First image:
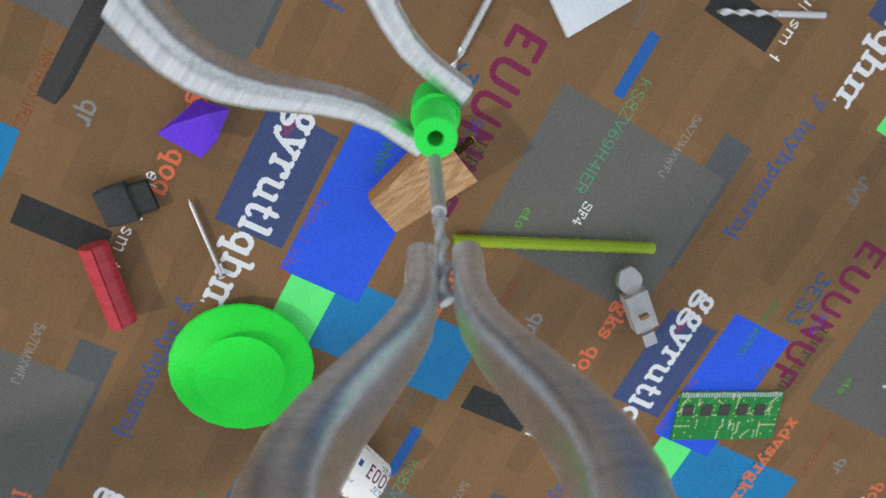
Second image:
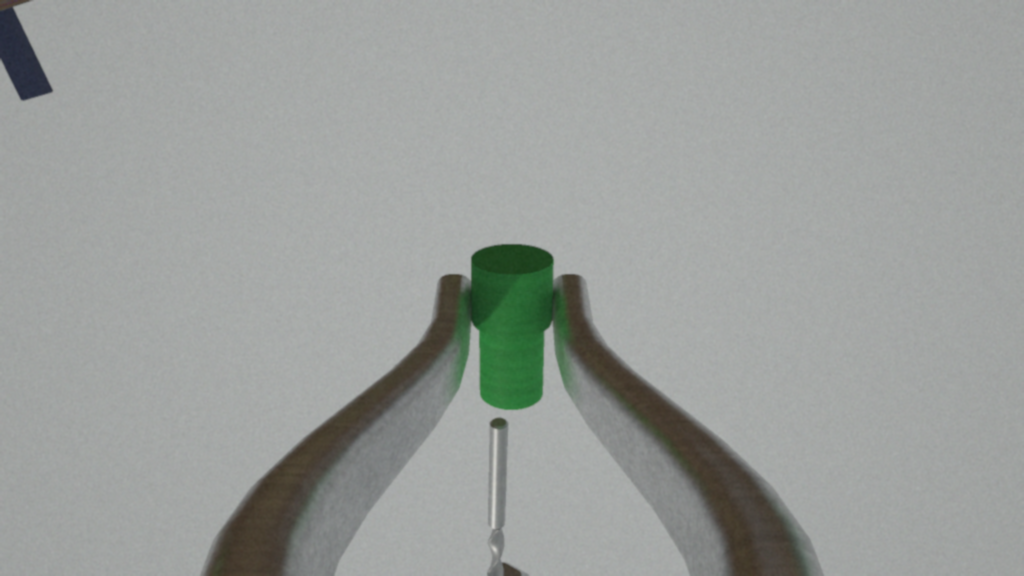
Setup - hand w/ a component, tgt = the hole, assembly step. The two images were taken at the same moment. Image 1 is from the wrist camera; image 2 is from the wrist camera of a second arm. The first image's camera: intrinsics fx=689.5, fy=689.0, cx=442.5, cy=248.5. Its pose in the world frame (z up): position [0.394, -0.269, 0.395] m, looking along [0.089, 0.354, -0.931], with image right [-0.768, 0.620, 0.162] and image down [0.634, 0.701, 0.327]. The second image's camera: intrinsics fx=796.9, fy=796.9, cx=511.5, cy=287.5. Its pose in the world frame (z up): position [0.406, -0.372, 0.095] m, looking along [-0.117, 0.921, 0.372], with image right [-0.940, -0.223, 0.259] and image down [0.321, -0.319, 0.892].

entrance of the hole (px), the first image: [435, 138]
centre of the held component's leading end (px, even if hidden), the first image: [434, 158]
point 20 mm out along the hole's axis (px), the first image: [436, 166]
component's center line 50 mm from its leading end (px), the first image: [443, 254]
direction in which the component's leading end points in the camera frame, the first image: [-0.05, -0.58, 0.81]
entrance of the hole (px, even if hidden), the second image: [511, 393]
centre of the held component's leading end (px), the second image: [499, 422]
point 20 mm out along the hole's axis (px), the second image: [510, 468]
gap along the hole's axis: 8.3 mm
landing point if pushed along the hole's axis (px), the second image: [499, 390]
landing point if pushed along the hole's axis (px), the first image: [434, 147]
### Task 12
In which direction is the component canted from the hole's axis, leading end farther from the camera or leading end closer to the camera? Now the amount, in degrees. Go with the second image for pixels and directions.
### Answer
closer, 4°
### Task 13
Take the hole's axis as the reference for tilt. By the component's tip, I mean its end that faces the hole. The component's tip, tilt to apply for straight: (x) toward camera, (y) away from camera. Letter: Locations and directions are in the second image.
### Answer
y
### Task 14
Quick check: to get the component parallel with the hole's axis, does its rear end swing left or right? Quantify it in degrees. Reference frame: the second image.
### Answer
right, 1°
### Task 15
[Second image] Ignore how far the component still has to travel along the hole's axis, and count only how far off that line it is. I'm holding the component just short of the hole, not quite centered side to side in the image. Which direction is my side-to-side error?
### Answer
Leftward.
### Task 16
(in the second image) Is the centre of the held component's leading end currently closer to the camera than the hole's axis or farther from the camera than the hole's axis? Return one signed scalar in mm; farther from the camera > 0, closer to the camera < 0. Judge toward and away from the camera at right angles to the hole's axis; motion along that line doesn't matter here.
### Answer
1.6
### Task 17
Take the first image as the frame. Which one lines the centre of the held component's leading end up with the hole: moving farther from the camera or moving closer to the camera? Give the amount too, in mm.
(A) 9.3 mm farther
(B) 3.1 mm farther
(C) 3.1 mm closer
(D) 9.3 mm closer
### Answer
C
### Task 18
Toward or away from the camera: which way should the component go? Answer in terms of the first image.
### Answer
Toward the camera
